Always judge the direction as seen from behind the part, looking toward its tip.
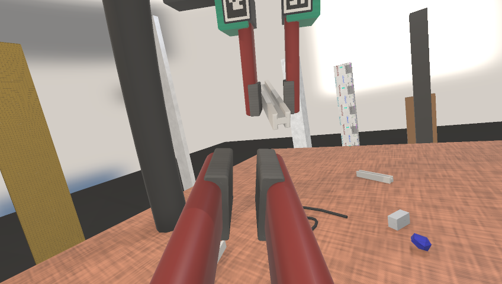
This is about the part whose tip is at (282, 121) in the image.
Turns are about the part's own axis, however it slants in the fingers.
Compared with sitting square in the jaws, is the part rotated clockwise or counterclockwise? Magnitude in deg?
1.0° counterclockwise
